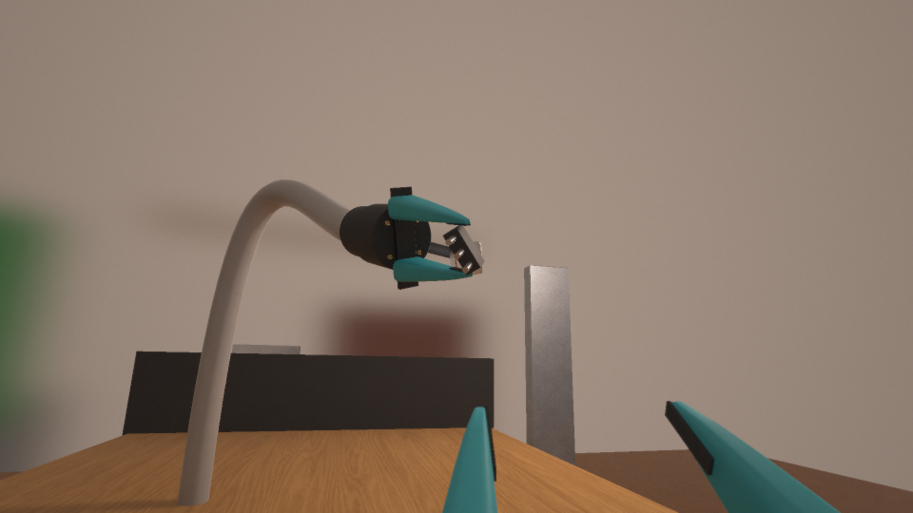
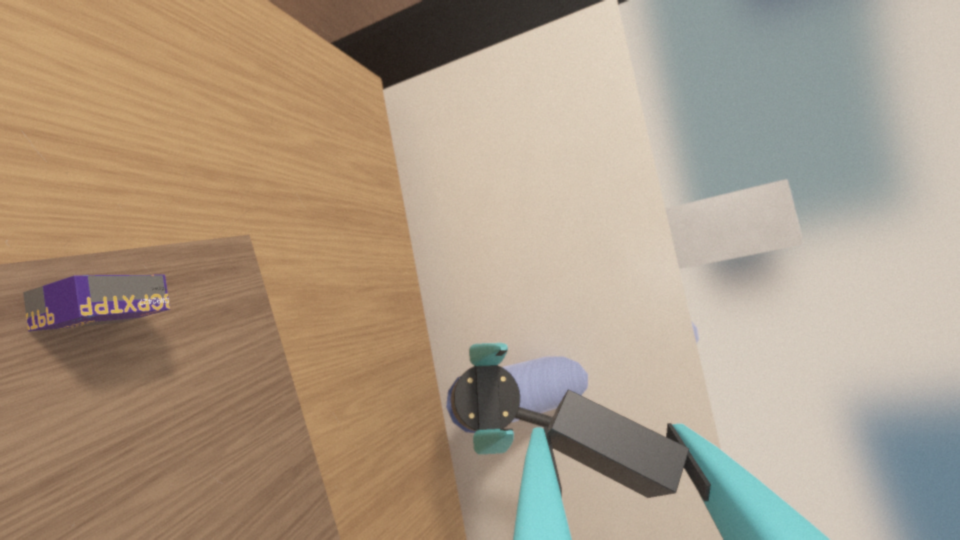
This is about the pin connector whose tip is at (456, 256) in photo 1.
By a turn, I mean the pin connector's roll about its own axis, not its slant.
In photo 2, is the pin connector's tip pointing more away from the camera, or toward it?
away
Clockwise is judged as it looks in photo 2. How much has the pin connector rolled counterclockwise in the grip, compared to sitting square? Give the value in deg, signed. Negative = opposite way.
-28.8
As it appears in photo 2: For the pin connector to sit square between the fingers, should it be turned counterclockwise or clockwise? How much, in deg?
counterclockwise, 28.8°
